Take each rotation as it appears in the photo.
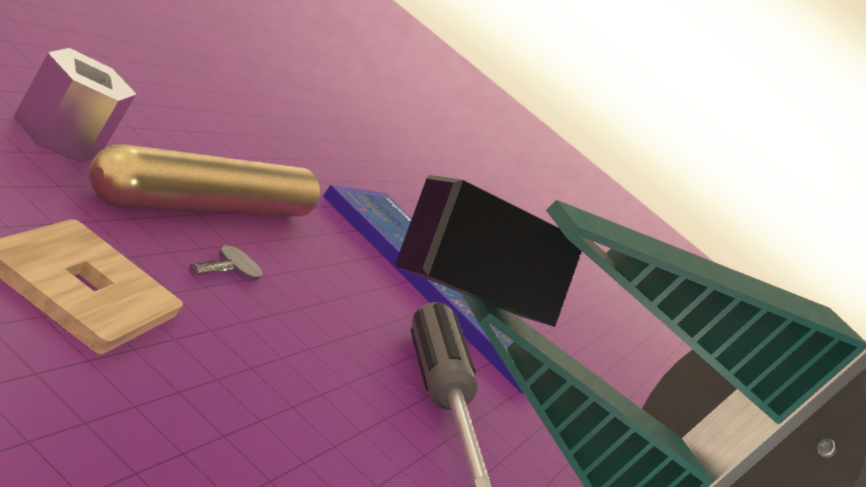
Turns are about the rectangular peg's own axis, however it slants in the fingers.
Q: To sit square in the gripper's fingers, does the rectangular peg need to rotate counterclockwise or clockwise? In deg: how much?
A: Clockwise, 28 deg
